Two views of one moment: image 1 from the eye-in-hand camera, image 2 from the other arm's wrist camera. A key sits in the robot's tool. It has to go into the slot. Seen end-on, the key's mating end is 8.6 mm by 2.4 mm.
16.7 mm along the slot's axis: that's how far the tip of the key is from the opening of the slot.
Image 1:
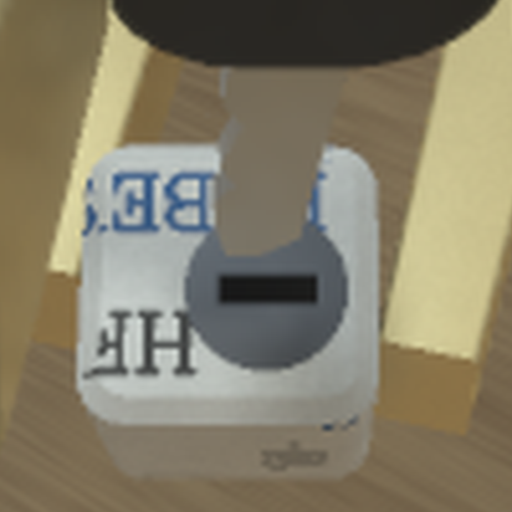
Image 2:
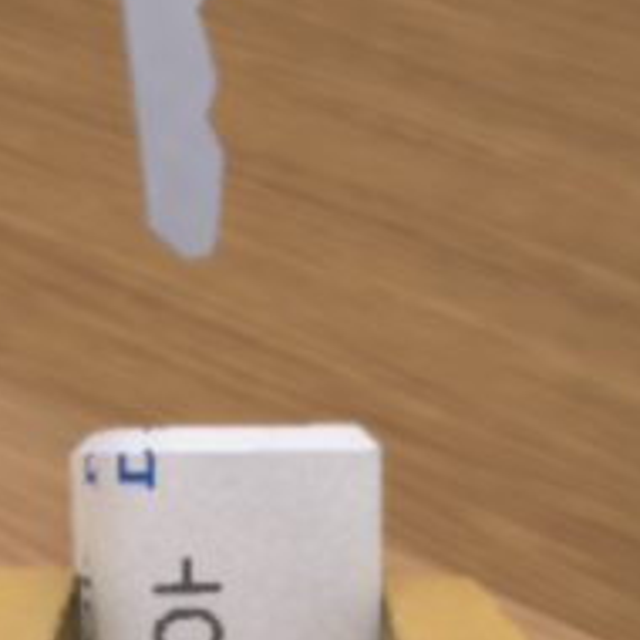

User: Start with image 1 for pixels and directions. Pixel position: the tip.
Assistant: (241, 242)

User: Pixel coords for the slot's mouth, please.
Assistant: (266, 289)

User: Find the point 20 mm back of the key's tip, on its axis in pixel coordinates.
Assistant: (270, 121)

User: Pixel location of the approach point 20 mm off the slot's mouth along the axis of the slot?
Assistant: (262, 229)

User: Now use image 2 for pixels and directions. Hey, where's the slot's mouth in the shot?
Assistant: (181, 431)

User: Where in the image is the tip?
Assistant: (195, 255)

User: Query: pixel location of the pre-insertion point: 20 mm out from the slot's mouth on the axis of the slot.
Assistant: (177, 218)

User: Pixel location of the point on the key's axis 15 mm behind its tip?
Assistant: (177, 86)

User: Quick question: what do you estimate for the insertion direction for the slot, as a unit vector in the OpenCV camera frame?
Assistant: [0.02, 0.99, 0.14]

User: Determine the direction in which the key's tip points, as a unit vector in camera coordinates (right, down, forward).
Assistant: [0.10, 0.93, 0.36]

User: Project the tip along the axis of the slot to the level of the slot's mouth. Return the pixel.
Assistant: (198, 431)

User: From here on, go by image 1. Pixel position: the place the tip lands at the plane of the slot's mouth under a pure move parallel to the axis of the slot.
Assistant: (247, 291)

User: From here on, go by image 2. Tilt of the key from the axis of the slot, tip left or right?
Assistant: Right

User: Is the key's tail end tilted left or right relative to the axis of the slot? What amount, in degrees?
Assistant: 5° left

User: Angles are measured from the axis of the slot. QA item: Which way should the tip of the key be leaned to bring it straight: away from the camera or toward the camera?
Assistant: The tip should be leaned 13° toward the camera.

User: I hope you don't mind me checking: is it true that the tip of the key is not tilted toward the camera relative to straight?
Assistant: Yes
